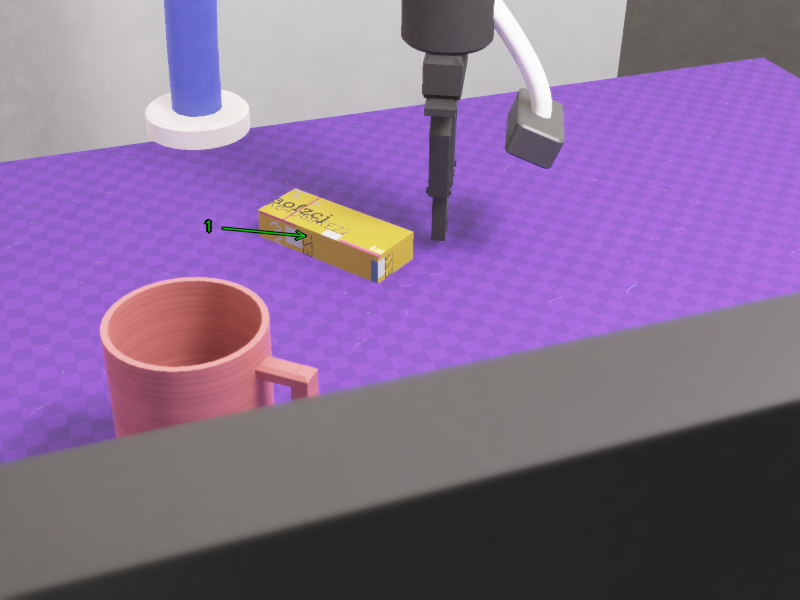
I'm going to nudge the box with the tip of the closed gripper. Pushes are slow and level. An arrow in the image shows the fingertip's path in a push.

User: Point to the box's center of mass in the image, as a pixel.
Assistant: [334, 234]
